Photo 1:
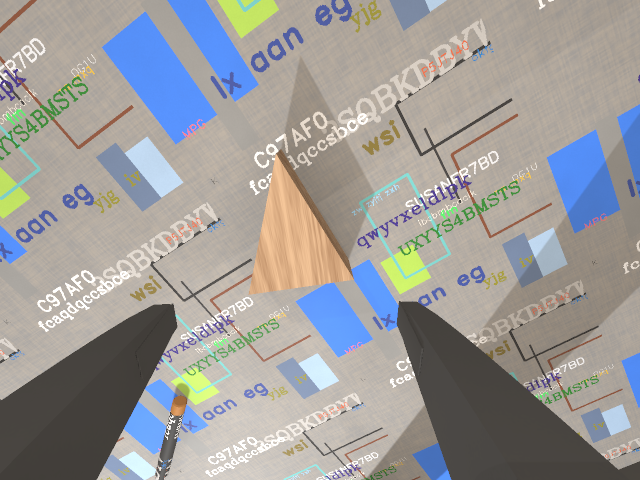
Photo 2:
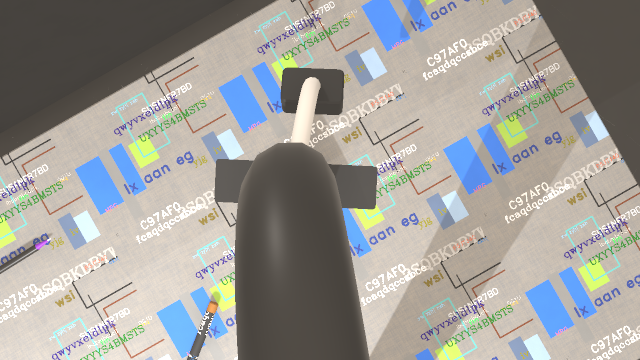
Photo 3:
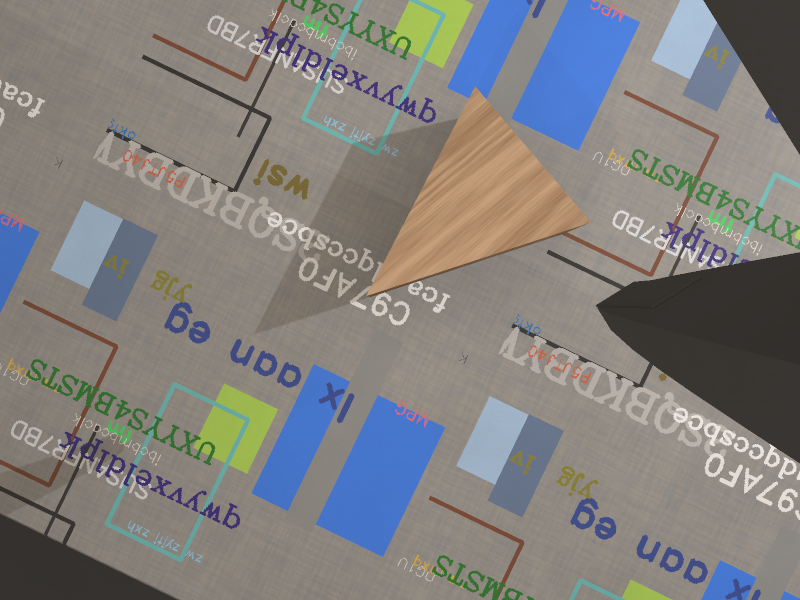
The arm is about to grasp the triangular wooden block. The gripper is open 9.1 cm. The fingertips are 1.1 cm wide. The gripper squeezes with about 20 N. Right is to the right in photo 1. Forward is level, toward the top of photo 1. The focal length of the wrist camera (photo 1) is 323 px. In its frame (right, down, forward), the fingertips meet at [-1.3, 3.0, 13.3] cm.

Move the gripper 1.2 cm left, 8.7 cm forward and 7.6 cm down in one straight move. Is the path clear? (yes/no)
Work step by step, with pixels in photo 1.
Path of the gripper's tip: [287, 313] to [269, 95]
Height above the table: 10.9 cm to 3.3 cm
Nothing is in the way.
Answer: yes

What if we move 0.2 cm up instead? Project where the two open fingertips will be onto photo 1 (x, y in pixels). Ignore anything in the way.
[174, 317] and [398, 314]

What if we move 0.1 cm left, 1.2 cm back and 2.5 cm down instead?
[196, 307] and [380, 305]
